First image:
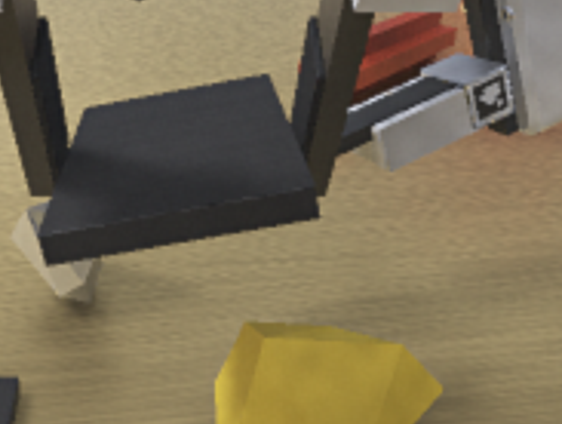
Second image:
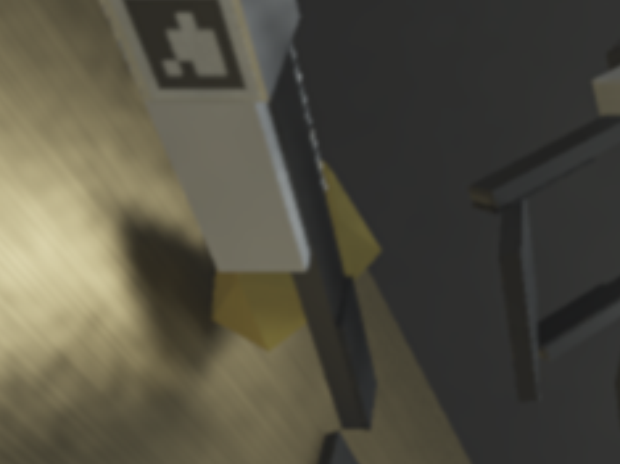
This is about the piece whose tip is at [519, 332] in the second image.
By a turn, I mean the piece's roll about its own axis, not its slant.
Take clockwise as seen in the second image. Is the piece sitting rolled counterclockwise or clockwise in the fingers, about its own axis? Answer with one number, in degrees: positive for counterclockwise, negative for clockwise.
-11
